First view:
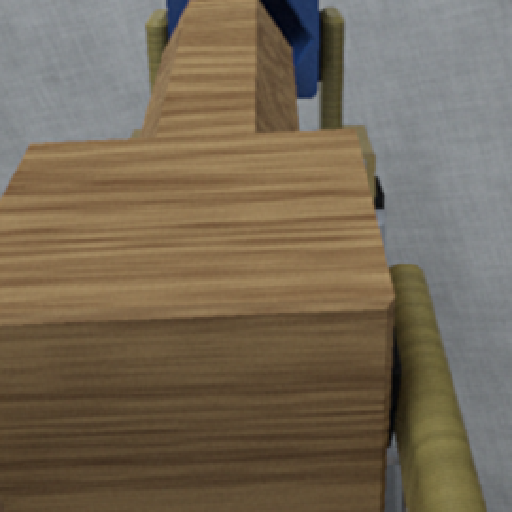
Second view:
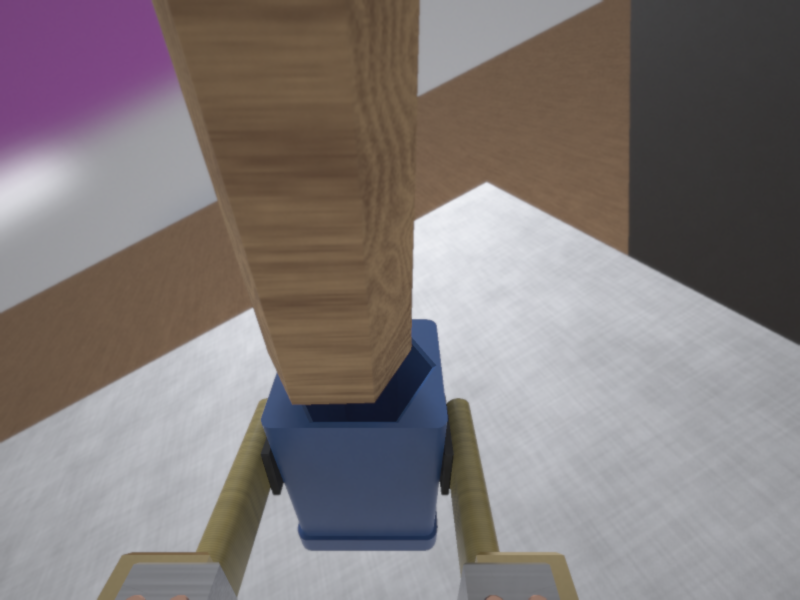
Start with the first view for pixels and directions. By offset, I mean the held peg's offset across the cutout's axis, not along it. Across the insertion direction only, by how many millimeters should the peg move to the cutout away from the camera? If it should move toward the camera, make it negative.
-1.3 mm
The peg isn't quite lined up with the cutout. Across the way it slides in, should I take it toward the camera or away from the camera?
toward
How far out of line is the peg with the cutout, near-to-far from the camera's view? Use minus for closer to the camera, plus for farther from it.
+1.3 mm
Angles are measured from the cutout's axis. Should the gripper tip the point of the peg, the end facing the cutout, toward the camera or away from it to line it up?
Away from it
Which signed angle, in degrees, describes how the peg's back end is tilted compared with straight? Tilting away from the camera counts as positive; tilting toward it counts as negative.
+2°
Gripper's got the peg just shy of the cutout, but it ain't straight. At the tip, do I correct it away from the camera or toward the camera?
Away
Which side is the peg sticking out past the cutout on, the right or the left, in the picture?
left
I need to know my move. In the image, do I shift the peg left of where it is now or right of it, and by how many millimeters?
Right of it, 5.1 mm
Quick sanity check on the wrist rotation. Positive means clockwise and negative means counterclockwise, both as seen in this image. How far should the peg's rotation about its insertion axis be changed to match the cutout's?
2°
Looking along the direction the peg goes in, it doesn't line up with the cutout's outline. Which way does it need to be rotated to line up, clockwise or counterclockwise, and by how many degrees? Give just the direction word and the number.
clockwise 2
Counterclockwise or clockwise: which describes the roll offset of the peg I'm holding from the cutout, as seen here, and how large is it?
Counterclockwise, 2°.
